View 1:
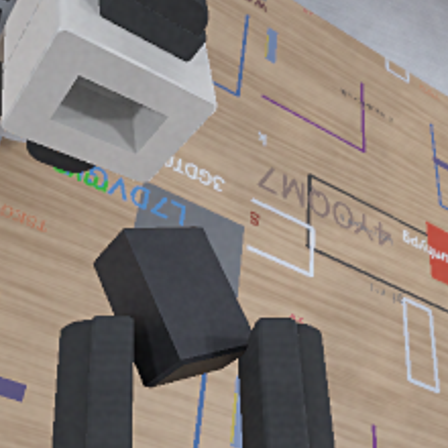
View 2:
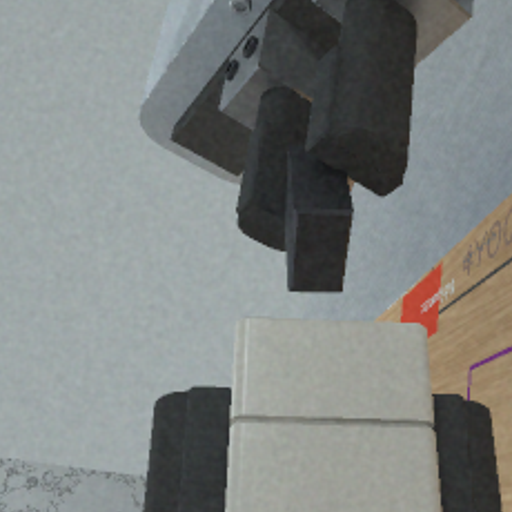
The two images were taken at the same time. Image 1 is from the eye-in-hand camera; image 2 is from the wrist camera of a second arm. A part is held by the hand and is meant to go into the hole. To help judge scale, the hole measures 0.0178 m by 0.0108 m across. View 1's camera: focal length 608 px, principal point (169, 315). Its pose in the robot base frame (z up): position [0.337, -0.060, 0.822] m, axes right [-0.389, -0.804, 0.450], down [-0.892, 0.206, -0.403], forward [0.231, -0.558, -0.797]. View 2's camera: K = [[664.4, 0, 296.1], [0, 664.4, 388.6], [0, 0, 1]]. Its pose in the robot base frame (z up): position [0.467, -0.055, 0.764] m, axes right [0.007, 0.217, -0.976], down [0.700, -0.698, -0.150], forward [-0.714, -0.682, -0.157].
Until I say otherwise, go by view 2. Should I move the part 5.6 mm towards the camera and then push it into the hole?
No. Tilt the part's tail end 3.5° right and 19.8° towards the camera, pivoting on its leading end. Then make that move, and push it straight in.
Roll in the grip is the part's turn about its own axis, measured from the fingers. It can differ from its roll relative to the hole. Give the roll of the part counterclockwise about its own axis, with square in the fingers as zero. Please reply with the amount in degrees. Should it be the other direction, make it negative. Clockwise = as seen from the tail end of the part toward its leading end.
-33.8
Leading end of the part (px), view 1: (147, 241)
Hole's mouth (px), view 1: (109, 117)
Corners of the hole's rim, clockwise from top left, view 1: (78, 75), (168, 116), (136, 154), (49, 119)
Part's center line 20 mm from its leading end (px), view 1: (197, 352)
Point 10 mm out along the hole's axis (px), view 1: (113, 161)
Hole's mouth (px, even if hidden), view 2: (321, 372)
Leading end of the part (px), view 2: (319, 255)
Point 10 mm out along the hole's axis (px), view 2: (321, 312)
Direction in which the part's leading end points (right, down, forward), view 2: [0.04, 0.72, -0.69]
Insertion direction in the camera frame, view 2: [-0.01, 0.91, -0.41]
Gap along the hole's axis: 24.5 mm
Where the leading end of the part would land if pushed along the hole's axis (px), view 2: (320, 388)
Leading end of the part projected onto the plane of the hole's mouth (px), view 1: (136, 130)
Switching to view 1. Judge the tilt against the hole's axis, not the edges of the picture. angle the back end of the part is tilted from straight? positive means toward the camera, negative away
-10.4°
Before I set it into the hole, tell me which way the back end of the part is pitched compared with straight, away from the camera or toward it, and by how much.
Away from the camera by 10.4°
